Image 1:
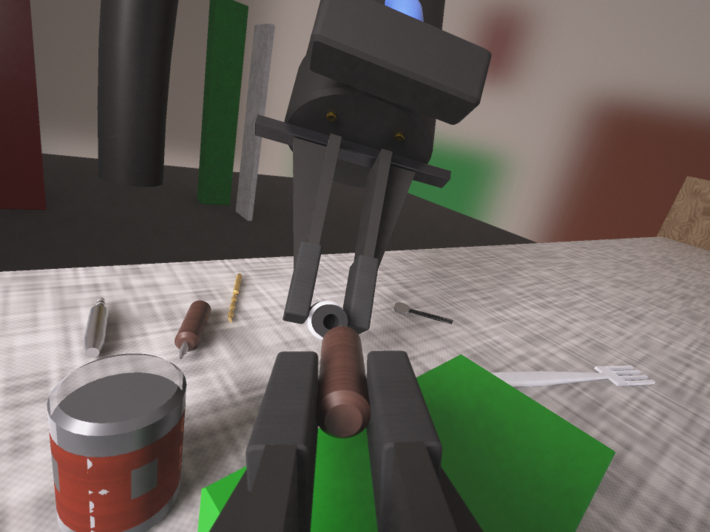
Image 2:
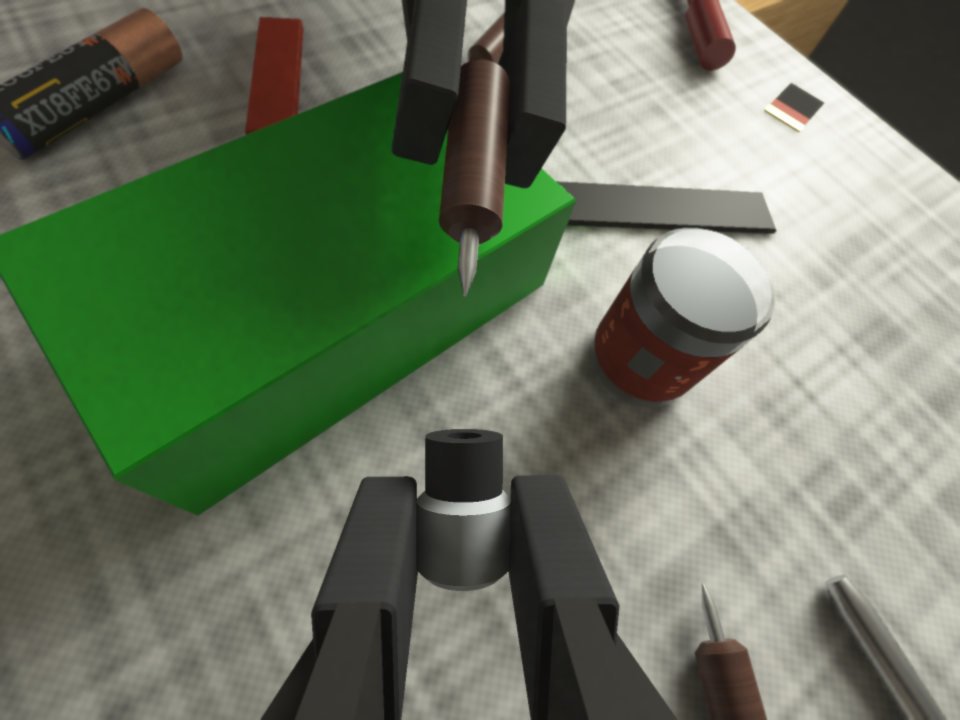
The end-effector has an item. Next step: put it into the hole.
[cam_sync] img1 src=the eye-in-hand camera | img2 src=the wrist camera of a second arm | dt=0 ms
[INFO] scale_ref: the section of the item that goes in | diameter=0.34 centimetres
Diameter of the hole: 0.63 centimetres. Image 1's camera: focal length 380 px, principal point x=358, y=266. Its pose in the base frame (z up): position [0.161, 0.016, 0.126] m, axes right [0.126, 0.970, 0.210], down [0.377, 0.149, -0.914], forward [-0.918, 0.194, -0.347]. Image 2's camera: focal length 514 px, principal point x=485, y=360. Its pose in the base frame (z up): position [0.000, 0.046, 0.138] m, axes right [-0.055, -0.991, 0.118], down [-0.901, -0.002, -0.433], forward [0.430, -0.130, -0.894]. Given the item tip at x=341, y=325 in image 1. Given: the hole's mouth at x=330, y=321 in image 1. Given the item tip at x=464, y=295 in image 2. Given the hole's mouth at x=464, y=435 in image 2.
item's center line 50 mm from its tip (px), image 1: x=343, y=419
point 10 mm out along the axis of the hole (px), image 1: x=334, y=323
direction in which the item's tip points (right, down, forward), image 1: [-0.05, -0.25, 0.97]
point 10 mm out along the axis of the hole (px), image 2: x=464, y=379
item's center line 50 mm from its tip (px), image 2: x=482, y=79
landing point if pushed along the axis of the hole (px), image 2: x=464, y=435
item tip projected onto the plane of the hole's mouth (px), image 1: x=330, y=321
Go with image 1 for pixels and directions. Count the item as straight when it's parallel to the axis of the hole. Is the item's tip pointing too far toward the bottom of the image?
No
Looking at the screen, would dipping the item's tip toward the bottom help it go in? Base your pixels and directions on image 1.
Yes
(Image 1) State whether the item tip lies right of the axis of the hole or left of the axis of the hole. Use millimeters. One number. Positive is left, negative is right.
0.0
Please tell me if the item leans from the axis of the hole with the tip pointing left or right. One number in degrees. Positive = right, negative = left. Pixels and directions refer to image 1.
8
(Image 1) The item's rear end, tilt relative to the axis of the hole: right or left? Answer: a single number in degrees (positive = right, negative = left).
-8
